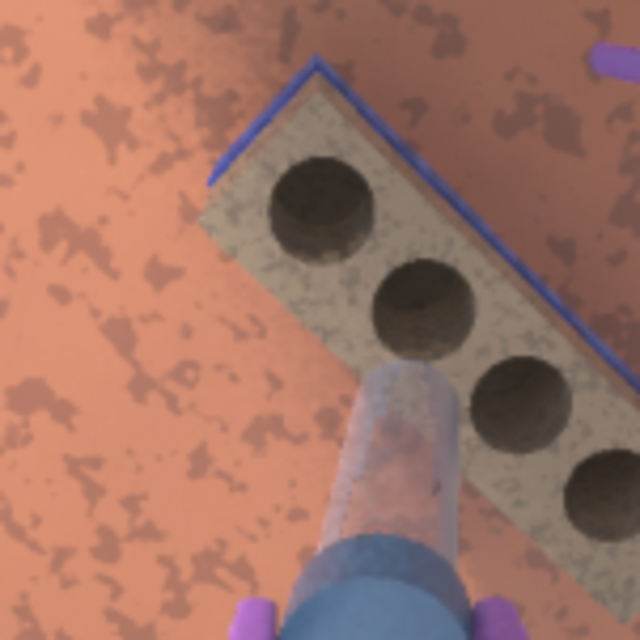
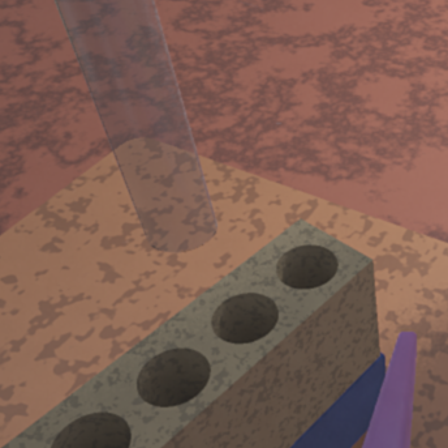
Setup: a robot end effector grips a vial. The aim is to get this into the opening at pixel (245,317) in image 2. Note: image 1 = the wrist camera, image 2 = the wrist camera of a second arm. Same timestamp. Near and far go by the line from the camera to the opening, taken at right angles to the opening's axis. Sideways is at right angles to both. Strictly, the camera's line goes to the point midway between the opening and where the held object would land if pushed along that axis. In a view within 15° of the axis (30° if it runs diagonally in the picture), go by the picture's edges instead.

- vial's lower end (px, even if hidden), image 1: [406, 409]
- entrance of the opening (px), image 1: [423, 311]
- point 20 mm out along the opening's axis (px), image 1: [430, 334]
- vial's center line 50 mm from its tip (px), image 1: [395, 499]
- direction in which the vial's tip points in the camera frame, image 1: [0.09, -0.38, 0.92]
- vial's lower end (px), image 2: [183, 233]
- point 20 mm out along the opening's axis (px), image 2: [231, 274]
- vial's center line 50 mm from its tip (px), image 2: [125, 61]
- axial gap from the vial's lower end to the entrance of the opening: 33 mm
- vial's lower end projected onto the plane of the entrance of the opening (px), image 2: [211, 308]
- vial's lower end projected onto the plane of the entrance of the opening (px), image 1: [397, 364]

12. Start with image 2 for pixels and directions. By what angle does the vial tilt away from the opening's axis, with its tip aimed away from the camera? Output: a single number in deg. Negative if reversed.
-5

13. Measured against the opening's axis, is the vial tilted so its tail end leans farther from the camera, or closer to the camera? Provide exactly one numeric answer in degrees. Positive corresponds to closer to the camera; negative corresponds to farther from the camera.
-5

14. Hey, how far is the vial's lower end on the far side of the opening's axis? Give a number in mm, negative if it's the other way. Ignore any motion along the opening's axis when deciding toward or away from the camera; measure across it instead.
8

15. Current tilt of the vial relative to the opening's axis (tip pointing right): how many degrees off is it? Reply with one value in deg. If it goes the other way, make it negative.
-2

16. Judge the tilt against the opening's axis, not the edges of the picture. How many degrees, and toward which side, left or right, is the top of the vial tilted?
2 degrees, right
